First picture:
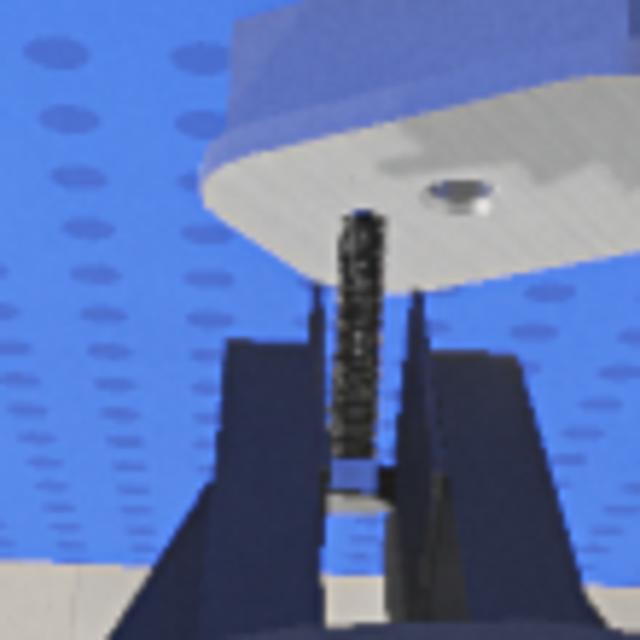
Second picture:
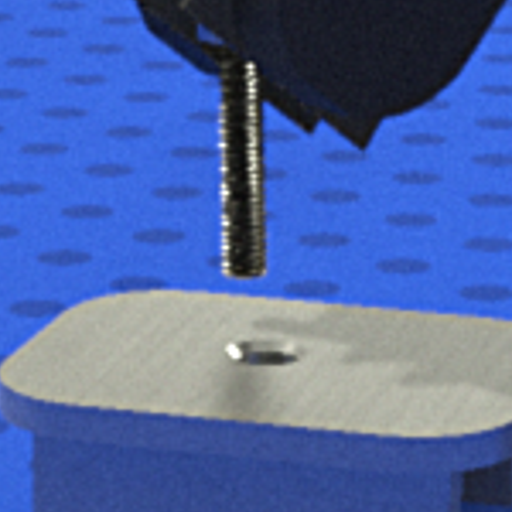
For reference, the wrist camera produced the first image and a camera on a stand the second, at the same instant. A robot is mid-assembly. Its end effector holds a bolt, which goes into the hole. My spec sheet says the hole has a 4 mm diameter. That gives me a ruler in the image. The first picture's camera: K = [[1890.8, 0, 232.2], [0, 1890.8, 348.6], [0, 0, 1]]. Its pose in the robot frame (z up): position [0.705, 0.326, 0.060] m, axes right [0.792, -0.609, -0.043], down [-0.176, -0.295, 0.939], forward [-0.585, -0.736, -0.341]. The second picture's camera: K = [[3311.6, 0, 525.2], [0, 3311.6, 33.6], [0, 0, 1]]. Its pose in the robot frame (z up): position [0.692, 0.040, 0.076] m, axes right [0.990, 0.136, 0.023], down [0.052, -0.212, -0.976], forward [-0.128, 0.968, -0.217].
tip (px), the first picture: (363, 218)
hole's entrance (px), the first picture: (460, 197)
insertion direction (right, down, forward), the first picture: [0.04, -0.94, 0.34]
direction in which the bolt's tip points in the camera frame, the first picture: [0.07, -0.94, 0.33]
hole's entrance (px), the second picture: (267, 352)
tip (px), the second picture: (245, 273)
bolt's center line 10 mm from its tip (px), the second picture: (242, 122)
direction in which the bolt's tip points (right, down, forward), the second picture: [0.00, 0.98, 0.21]
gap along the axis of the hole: 3.1 mm
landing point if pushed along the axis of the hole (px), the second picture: (245, 319)
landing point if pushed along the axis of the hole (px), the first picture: (364, 170)

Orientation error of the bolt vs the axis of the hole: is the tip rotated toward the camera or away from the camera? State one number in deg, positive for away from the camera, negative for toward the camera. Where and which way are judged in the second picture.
-1

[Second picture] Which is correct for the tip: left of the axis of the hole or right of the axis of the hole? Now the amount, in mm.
left, 1.4 mm

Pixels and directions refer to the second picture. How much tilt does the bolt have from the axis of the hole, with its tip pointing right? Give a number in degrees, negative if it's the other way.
+1

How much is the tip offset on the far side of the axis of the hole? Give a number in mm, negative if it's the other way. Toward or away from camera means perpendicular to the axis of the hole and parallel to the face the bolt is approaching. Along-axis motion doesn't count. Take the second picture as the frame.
+6.8

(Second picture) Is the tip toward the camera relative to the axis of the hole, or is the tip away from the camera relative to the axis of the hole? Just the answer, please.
away
